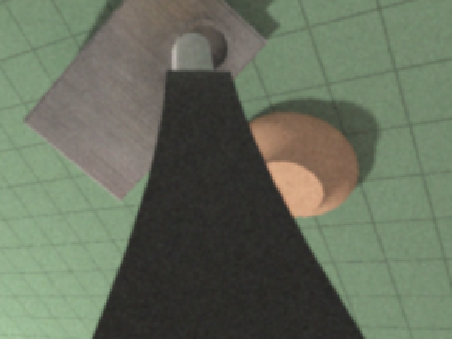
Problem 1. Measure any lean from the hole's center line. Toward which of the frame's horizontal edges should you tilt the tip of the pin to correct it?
Toward the bottom edge

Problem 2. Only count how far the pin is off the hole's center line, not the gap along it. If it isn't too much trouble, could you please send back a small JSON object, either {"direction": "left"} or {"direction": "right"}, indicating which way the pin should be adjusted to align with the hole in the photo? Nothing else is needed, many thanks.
{"direction": "right"}
